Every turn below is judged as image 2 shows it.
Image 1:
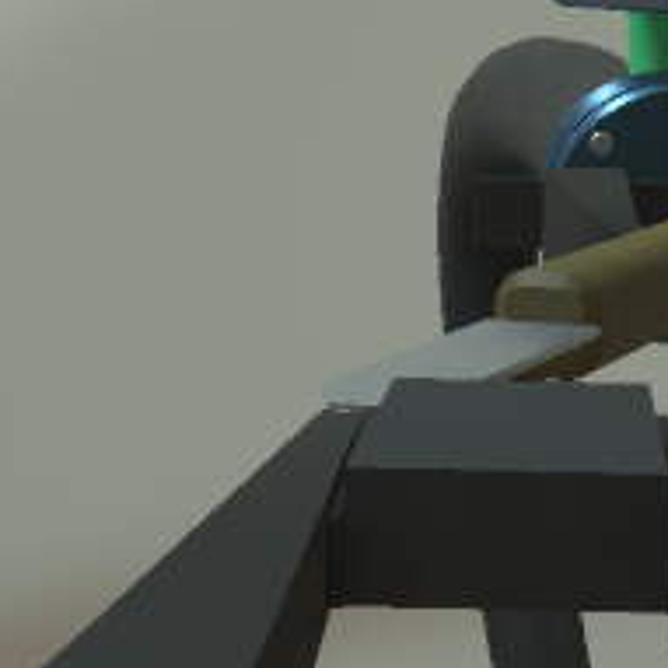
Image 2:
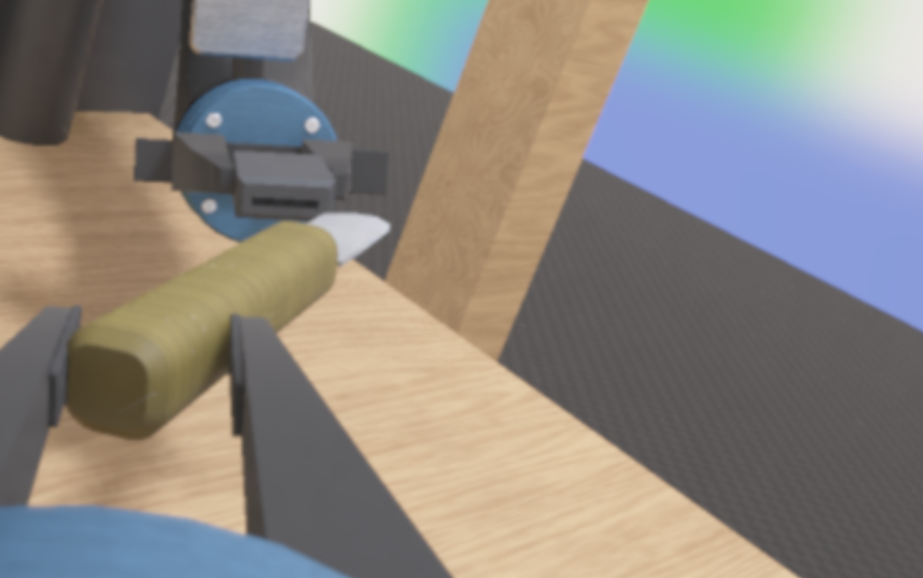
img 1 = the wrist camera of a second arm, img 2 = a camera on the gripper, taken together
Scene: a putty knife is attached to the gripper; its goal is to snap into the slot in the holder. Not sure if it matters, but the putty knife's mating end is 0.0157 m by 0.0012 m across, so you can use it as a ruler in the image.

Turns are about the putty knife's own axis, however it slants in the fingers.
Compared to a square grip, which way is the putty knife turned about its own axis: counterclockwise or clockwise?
clockwise

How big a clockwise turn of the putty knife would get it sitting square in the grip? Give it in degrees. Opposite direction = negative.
-2
